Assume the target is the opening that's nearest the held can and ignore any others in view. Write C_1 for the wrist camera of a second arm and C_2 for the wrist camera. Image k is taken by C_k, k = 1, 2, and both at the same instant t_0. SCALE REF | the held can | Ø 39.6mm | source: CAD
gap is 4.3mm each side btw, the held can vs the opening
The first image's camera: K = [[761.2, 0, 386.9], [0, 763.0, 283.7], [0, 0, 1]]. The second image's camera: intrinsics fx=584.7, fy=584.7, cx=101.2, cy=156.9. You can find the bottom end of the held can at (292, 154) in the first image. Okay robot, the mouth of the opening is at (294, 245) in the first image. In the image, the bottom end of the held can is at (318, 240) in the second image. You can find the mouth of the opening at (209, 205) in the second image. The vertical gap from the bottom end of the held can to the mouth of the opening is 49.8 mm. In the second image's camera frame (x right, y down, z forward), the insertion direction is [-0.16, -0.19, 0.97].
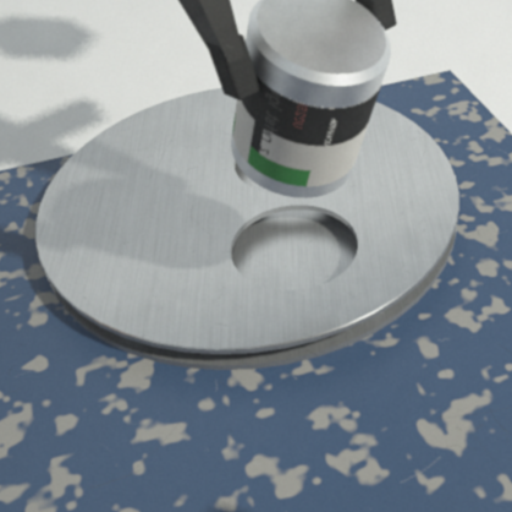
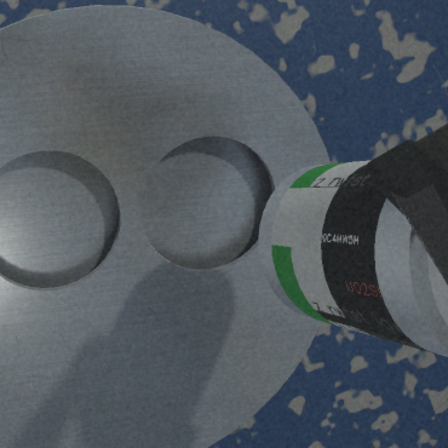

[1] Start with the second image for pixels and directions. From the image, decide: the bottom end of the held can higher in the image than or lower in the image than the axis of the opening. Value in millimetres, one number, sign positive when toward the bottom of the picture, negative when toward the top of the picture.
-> -3.8
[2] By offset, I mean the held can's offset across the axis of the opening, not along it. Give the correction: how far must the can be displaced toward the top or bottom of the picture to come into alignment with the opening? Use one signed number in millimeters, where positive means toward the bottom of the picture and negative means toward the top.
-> +3.8 mm
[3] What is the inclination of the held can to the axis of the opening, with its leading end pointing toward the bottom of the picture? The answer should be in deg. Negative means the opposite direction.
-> 15
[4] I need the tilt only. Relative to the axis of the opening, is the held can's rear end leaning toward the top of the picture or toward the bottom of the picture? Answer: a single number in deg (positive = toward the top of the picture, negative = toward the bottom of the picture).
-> 15
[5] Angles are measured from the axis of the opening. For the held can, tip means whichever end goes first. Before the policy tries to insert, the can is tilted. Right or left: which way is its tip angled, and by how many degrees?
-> Left, 11 degrees
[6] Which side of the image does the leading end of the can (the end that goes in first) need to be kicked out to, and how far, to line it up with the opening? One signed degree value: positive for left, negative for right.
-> -11°
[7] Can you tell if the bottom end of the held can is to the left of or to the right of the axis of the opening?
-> Right
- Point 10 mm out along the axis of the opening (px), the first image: (292, 224)
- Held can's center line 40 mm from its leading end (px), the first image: (316, 55)
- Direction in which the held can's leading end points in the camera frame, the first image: [-0.26, 0.55, 0.79]
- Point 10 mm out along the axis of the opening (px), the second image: (219, 213)
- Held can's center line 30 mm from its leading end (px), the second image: (414, 249)
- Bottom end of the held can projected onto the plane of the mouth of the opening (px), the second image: (243, 193)
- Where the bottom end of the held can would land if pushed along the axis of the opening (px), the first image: (304, 267)
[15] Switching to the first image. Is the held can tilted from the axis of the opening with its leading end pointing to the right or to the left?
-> Left
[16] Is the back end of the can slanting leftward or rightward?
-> It slants rightward.
